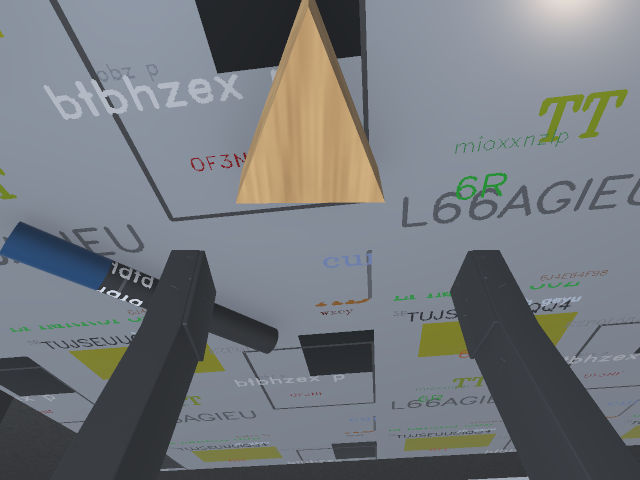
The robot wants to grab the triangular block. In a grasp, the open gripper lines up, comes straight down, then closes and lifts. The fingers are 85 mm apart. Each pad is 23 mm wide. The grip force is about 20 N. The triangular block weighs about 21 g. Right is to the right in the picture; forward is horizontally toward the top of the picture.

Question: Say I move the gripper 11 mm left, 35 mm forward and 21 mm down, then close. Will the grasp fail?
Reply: Yes.

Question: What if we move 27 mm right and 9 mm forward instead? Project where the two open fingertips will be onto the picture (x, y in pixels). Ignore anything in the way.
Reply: (288, 254) and (544, 254)

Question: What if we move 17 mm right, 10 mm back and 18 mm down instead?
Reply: (268, 250) and (482, 250)

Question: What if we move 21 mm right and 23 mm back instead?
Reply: (278, 308) and (497, 307)
